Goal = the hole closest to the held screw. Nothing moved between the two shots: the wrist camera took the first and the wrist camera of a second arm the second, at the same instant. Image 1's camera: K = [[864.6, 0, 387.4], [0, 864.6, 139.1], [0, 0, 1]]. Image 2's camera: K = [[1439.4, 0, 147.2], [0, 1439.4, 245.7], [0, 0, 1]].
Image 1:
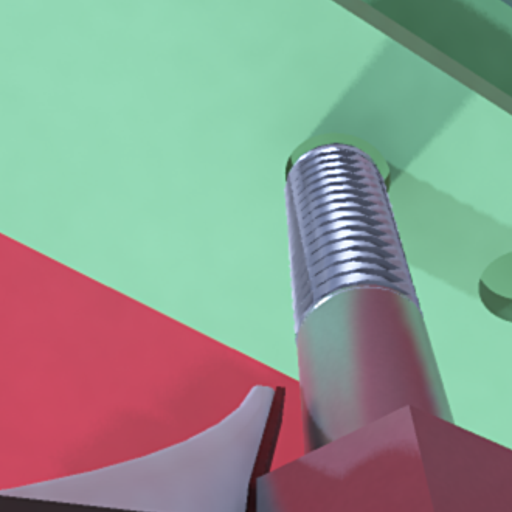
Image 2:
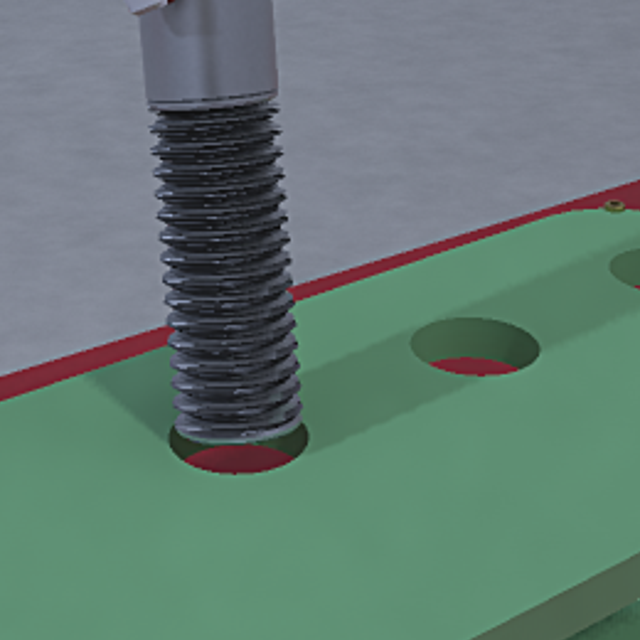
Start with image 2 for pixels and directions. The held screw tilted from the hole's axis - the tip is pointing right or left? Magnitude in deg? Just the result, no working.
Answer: right, 3°

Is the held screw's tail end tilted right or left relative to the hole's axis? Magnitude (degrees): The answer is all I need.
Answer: left, 3°

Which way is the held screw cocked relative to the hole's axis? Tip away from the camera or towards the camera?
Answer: towards

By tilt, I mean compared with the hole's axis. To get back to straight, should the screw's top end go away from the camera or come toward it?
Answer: Toward

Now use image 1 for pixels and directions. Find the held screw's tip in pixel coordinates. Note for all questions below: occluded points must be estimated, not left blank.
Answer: (334, 185)

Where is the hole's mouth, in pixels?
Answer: (337, 178)

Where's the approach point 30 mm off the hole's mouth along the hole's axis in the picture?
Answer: (320, 276)

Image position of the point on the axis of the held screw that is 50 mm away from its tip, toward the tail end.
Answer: (362, 340)

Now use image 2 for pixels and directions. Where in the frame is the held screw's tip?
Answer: (239, 426)

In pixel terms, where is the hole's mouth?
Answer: (238, 436)

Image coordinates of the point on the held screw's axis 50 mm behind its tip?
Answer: (212, 96)

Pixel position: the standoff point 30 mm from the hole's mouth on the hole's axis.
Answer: (233, 256)

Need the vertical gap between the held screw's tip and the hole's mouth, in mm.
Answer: 2.2 mm

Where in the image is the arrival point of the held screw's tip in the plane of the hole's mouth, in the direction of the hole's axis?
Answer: (239, 438)

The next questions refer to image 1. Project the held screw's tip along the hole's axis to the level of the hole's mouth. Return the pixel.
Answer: (335, 179)

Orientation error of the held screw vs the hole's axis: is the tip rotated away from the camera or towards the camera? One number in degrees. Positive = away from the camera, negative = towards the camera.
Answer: +9
